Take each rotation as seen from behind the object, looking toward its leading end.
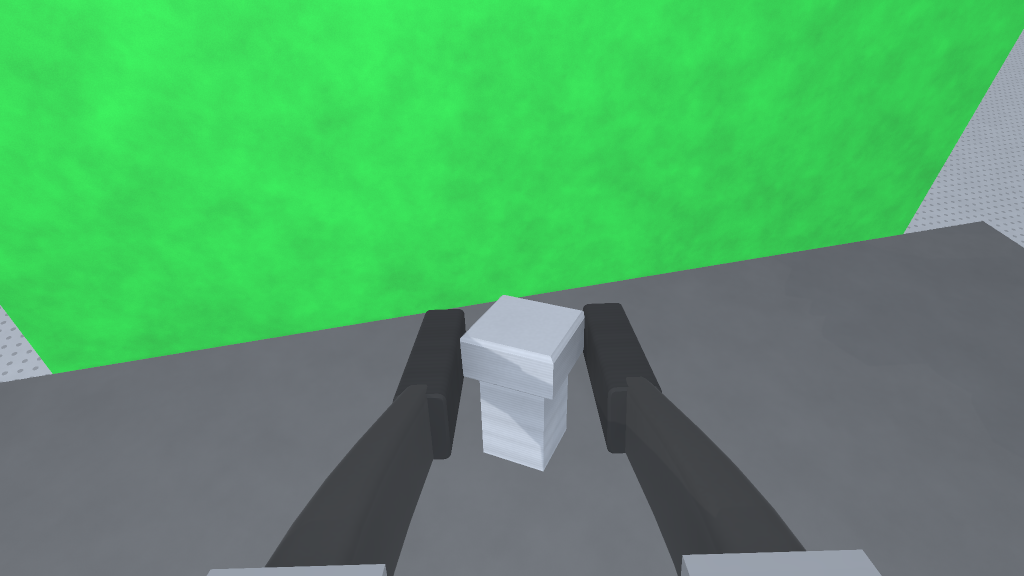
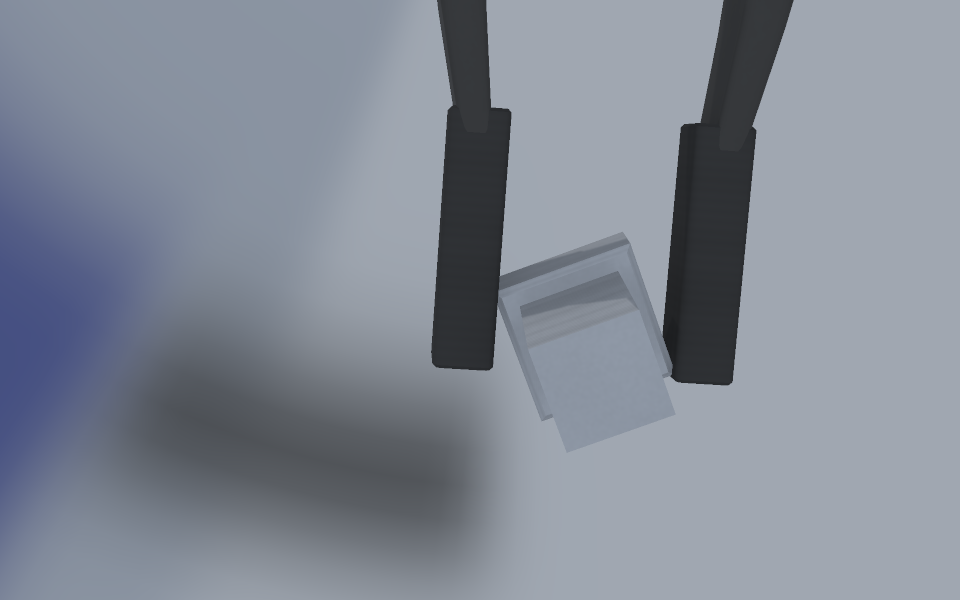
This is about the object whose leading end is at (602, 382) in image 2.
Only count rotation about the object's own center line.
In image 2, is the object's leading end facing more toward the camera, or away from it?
Toward
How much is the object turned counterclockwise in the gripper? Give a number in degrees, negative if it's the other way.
-24.7
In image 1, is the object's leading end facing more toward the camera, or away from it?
Away
